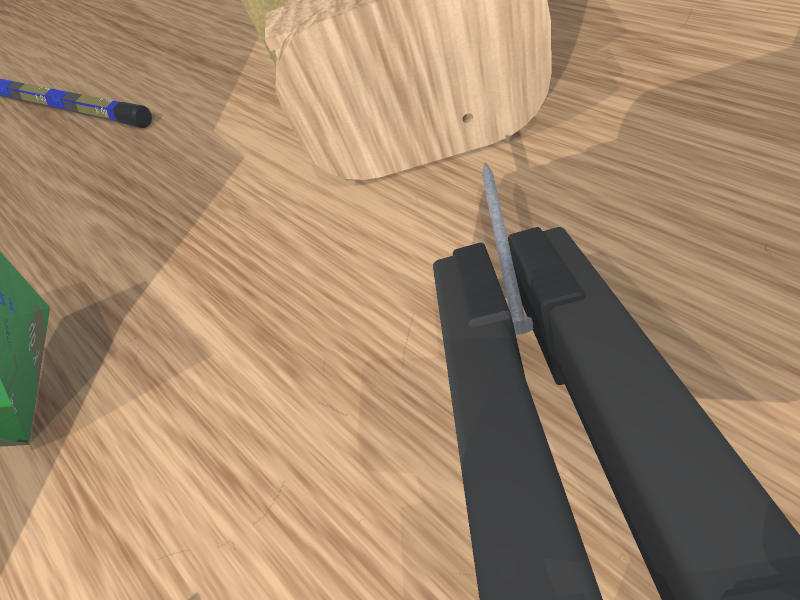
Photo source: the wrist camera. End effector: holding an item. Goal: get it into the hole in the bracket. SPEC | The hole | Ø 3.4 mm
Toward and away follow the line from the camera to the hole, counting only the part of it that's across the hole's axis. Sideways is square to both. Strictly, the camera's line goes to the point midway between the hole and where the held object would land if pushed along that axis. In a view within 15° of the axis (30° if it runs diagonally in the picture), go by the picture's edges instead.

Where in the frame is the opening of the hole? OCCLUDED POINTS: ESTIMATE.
(467, 118)
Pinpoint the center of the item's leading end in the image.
(485, 162)
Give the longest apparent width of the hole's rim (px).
12
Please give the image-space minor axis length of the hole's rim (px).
9
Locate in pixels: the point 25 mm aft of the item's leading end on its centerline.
(499, 232)
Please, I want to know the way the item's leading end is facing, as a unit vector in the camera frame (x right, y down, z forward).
[-0.06, -0.85, 0.53]
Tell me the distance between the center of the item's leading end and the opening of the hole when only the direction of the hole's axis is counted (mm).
20.1
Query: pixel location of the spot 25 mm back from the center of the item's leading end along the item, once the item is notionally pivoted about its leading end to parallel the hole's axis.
(507, 230)
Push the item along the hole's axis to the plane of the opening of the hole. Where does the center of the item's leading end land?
(470, 117)
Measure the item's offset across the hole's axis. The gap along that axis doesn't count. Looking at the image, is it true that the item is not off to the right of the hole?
No
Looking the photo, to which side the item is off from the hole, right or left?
Right
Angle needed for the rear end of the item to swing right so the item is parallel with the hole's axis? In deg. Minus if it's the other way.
5
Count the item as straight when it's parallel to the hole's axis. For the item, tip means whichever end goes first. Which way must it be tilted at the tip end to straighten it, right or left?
left
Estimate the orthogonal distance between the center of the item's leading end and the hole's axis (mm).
0.6
